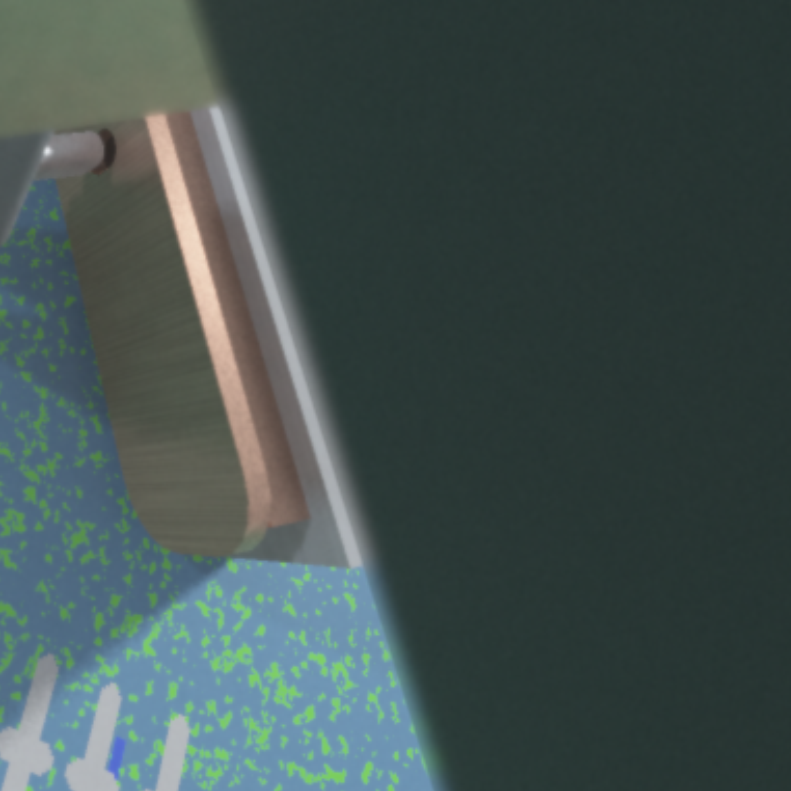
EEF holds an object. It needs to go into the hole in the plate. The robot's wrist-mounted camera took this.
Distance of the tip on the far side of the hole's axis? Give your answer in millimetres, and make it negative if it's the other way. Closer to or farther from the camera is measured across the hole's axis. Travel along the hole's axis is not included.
-0.1

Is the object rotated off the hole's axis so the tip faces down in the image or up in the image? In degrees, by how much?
2° up

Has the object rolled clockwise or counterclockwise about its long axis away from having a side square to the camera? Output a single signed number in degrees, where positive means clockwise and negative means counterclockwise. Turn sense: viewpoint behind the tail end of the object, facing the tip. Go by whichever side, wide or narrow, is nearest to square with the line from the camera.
-20

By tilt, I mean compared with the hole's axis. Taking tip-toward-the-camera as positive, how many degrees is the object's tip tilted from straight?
-11 degrees

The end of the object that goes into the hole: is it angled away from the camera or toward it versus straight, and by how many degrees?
Away from the camera, 11°

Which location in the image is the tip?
[85, 153]

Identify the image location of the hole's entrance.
[100, 152]

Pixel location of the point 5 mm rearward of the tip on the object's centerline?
[62, 156]

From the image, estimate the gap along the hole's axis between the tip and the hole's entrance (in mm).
2.9

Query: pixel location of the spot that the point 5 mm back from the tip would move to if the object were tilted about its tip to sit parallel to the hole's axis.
[58, 154]

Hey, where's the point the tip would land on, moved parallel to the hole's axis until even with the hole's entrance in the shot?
[100, 153]

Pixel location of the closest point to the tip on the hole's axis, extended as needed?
[85, 153]
